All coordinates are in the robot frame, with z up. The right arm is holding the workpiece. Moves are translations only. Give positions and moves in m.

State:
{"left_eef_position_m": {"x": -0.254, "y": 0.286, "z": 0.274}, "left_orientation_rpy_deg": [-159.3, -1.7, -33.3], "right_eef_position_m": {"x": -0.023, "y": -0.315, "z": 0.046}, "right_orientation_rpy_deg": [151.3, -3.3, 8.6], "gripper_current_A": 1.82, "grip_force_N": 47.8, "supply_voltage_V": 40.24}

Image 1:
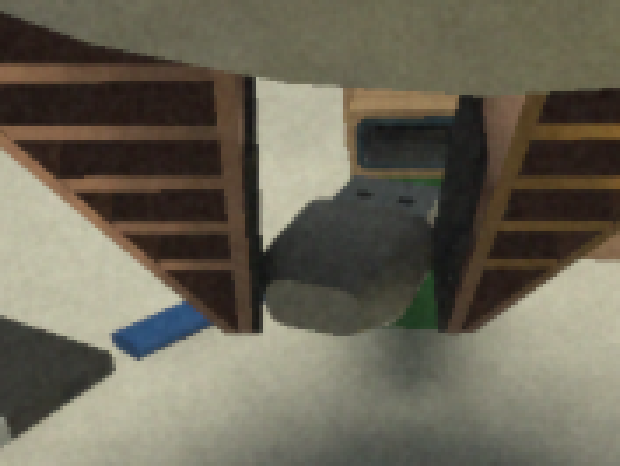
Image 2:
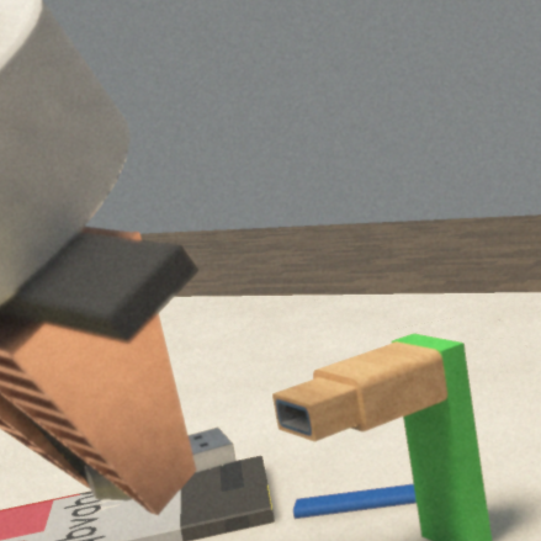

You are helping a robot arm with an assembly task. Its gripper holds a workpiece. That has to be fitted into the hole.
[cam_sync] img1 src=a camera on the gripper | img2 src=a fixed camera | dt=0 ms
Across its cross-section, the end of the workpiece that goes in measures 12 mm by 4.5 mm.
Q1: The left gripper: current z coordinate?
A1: 0.274 m
